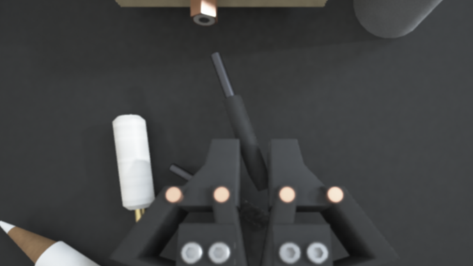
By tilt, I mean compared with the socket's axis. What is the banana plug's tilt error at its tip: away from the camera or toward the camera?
The tip is off by 5° away from the camera.
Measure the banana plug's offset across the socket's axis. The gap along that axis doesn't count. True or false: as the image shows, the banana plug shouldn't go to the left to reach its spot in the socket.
False
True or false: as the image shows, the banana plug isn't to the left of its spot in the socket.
True
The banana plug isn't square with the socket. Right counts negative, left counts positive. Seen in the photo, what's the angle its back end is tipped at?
-20°
